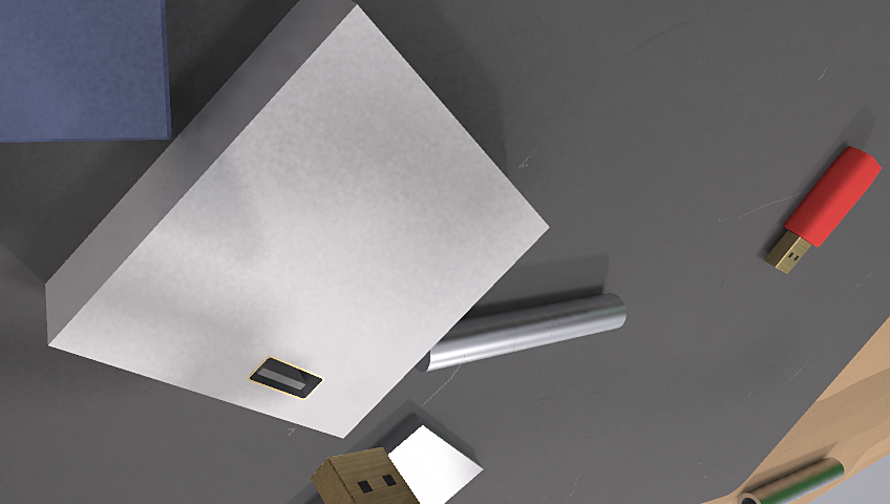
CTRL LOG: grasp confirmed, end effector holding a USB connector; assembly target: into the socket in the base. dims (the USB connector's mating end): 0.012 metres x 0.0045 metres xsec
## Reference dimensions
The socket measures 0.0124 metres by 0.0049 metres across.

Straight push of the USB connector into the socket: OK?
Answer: No. Tilt the USB connector's tail end 6° left and 11° to the near side, pivoting on its tip. Turn it 12° clockwise, as seen from its tail end. Move the USB connector 2.9 mm left and 1.0 mm to the near side. Then slide it straight in.
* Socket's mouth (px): [287, 378]
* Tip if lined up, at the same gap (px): [327, 468]
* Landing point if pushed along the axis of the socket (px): [306, 374]
